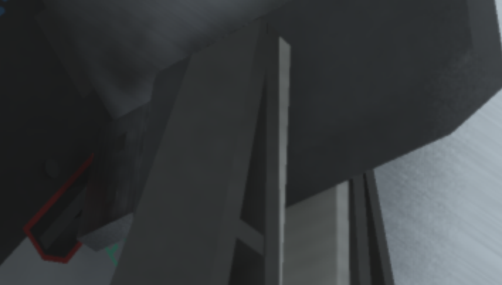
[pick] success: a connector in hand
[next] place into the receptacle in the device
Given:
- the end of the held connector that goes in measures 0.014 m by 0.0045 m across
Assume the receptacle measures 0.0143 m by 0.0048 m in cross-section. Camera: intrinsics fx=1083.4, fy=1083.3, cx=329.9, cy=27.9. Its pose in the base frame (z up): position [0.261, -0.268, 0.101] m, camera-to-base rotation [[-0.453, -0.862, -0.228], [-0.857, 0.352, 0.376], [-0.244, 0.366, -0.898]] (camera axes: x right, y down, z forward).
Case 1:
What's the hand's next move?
Swing the connector's rear end 5° down in the image and 3° away from the camera, pivoting on its tip. Turn it 27° clockwise, as seen from its rear end. Move the connector 1 mm down in the image and 3 mm toward the camera. Then guide it straight in.

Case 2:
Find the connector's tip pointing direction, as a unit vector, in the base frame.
[-0.09, 1.00, -0.03]

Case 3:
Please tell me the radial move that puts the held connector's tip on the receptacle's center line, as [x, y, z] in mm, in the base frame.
[0.0, 0.0, 2.8]
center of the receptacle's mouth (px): (75, 212)
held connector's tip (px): (101, 193)
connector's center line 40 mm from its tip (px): (427, 30)
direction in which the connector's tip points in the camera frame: [-0.80, 0.42, 0.42]
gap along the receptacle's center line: 2 mm
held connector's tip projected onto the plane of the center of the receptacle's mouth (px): (87, 198)
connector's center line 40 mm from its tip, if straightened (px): (450, 61)
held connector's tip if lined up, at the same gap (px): (89, 206)
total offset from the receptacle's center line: 3 mm
